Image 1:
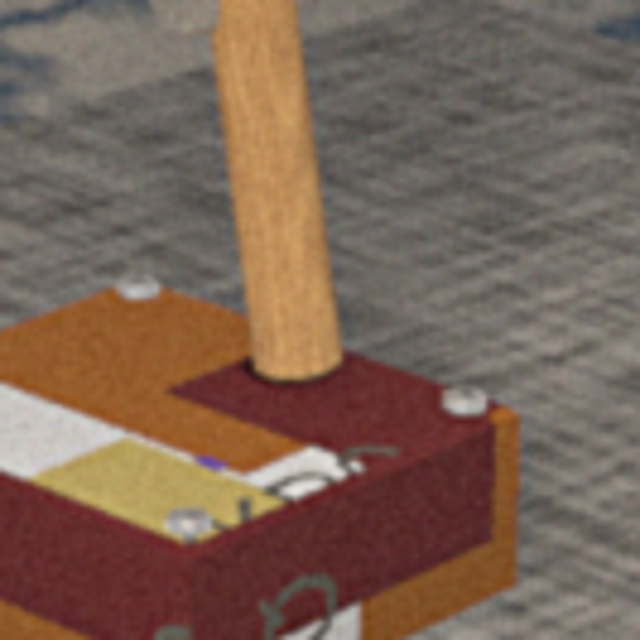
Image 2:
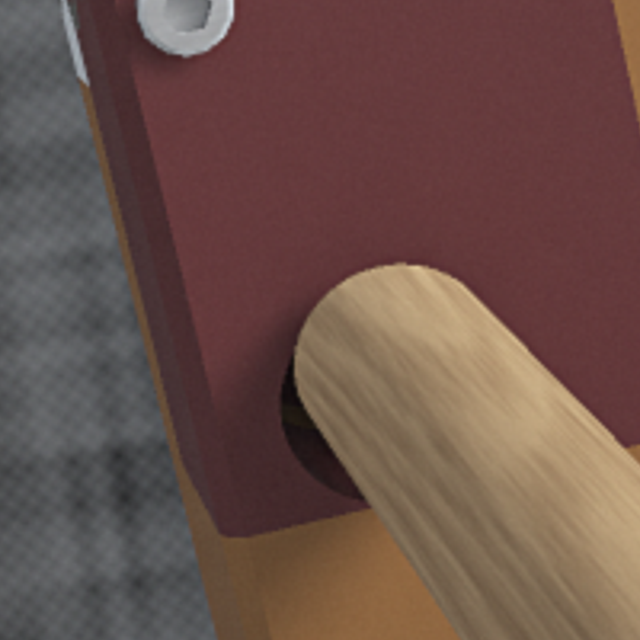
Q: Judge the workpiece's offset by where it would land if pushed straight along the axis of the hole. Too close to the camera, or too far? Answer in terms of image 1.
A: Too close.
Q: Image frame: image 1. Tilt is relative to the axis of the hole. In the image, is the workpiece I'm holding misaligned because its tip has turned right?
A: Yes
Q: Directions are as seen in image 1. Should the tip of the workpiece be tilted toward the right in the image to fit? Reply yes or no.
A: no
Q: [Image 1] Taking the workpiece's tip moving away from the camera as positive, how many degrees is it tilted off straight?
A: -4.7°
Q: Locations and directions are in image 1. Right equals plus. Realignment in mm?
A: -1.9 mm
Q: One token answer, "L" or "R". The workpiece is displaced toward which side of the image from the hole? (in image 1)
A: R
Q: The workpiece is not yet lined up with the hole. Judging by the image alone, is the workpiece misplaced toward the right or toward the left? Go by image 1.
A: Toward the right
